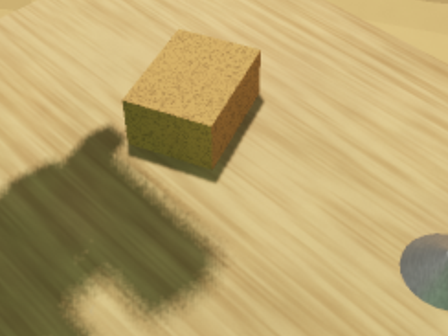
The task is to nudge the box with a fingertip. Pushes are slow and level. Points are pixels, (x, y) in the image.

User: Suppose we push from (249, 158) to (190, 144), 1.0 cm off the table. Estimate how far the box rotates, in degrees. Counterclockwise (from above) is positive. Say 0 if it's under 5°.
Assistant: -24

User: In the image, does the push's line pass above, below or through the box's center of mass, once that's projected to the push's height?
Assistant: Below it

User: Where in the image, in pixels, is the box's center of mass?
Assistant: (194, 96)

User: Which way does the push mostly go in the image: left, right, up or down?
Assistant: left
